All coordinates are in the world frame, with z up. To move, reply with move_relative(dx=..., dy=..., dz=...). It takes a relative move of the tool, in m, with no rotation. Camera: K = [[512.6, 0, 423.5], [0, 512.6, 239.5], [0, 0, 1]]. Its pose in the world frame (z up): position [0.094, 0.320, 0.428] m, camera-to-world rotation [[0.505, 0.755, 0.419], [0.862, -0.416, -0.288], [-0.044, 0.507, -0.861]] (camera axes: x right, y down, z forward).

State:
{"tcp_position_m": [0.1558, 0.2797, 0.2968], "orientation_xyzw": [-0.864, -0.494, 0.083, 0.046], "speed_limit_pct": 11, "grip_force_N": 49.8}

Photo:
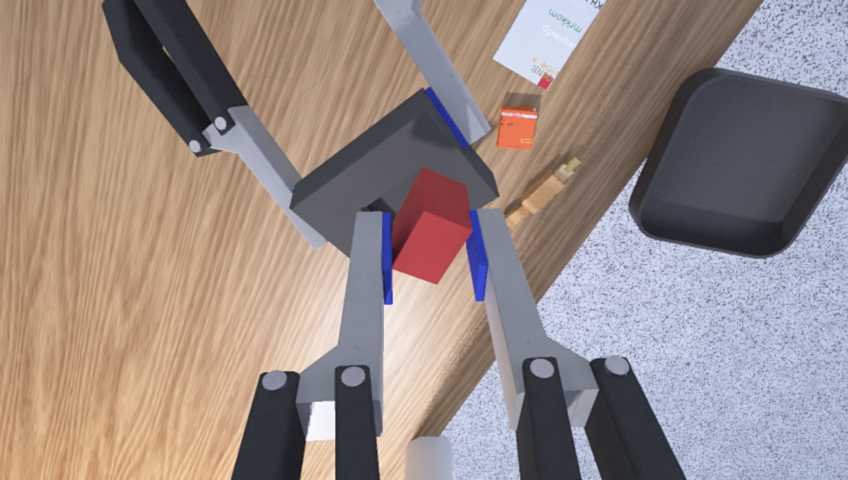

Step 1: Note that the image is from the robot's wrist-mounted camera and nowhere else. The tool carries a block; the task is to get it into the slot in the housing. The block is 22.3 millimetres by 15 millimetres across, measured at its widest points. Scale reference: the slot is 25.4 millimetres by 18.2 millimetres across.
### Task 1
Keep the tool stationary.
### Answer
move_relative(dx=0.0000, dy=0.0000, dz=0.0000)
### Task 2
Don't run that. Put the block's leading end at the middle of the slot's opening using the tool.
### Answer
move_relative(dx=0.0051, dy=-0.0117, dz=-0.0179)
